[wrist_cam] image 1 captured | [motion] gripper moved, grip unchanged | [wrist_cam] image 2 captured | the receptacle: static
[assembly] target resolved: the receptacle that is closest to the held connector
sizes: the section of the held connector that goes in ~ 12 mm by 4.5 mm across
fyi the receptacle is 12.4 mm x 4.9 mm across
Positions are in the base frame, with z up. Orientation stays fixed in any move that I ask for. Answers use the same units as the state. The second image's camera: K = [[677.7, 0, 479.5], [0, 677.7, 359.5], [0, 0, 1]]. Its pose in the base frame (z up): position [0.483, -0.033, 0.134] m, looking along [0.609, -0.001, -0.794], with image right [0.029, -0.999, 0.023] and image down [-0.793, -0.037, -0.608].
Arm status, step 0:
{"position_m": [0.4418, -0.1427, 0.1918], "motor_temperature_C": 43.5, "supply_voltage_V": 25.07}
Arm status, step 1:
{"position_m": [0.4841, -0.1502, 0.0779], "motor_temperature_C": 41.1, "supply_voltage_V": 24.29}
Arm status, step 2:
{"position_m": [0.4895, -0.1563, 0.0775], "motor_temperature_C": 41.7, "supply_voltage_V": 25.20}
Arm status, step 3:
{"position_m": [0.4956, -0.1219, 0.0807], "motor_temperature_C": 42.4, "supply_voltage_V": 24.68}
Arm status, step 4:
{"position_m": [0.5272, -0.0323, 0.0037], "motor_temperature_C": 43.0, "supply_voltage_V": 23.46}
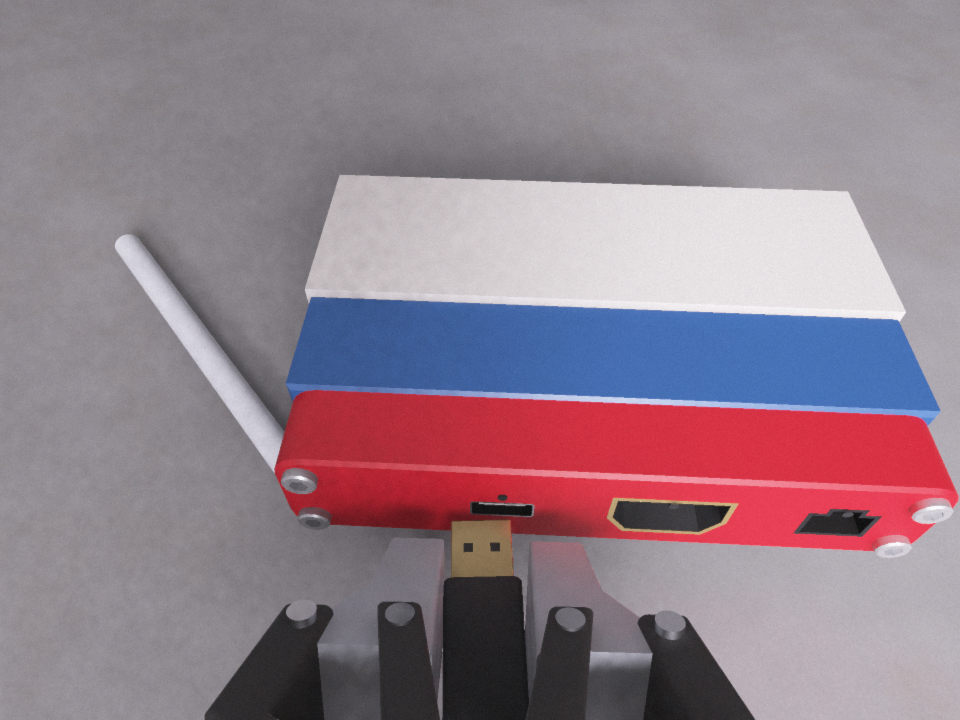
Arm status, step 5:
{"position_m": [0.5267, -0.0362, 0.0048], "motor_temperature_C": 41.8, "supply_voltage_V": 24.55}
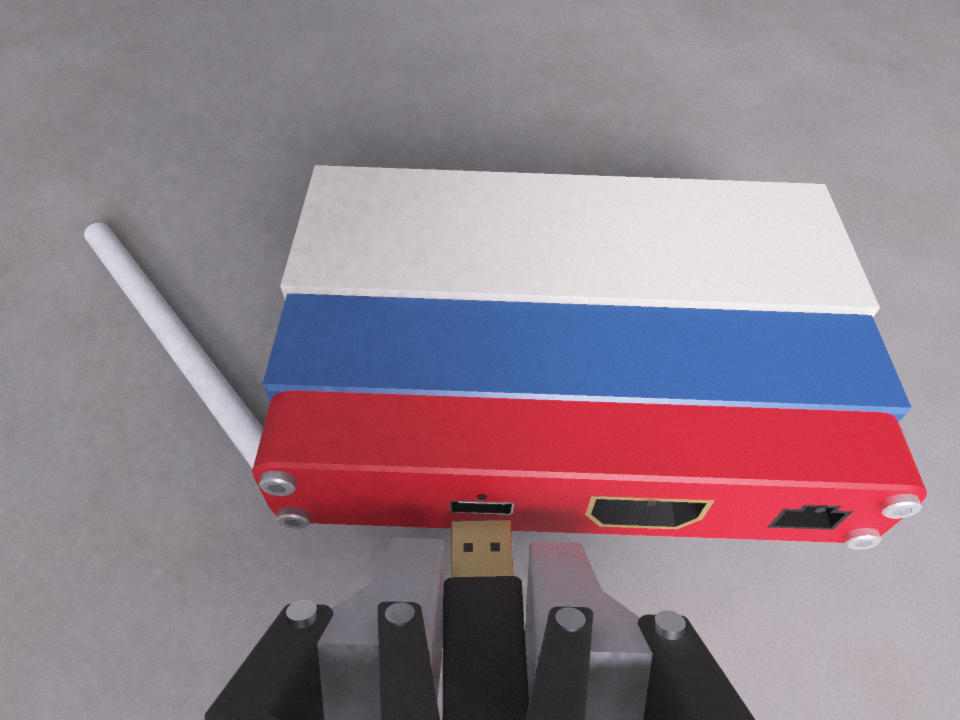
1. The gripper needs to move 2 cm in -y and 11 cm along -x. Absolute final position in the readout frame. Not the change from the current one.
[0.4167, -0.0562, 0.0048]

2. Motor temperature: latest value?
41.8 C
